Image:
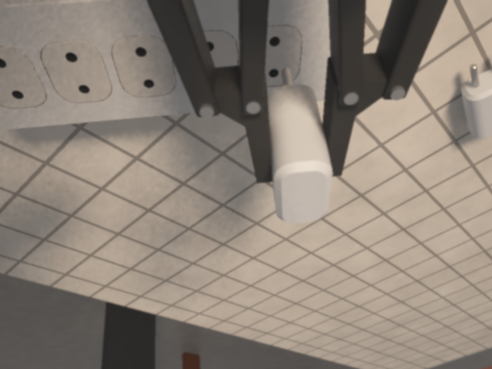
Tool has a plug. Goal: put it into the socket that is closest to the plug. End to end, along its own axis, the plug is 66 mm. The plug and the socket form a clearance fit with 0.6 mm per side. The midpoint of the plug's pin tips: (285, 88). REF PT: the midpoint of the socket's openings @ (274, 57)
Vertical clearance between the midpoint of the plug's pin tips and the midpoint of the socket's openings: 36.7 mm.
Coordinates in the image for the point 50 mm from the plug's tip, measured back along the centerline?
(298, 167)
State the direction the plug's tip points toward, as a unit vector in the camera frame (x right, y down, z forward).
[-0.07, -0.81, 0.58]
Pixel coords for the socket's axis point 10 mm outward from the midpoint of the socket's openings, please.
(277, 69)
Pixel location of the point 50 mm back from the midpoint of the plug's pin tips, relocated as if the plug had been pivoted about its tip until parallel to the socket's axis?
(307, 166)
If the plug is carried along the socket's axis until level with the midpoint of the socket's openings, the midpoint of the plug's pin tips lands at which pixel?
(273, 44)
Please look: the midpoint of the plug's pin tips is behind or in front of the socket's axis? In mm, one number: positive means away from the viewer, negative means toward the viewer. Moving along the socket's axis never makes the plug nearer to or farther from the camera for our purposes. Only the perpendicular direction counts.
-8.0
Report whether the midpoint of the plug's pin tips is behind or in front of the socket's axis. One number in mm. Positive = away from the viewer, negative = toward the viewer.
-8.0
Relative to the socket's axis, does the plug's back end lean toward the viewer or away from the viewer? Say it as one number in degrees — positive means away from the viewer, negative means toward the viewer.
-1.1
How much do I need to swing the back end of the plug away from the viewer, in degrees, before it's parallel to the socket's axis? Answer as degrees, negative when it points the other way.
1.1
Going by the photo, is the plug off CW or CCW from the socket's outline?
It's off 3.6° CCW.
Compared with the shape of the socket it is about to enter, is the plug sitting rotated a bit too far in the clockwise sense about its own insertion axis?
No
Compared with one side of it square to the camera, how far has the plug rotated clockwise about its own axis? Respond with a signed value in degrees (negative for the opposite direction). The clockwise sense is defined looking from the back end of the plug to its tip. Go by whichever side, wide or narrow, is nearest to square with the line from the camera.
6.6
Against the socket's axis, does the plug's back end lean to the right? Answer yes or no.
No
